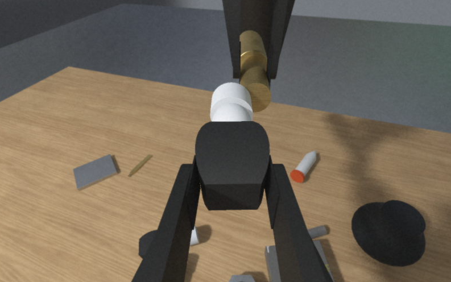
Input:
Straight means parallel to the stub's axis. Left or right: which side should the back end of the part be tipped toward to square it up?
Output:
Left
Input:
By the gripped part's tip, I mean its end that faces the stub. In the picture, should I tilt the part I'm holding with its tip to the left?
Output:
No
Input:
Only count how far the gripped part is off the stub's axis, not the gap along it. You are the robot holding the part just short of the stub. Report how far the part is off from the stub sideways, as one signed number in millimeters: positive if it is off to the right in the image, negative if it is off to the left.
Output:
-15.6 mm
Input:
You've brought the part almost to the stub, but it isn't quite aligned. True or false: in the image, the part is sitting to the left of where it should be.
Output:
True
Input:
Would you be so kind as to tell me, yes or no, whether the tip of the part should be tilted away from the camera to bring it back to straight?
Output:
Yes
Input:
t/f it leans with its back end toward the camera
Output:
false
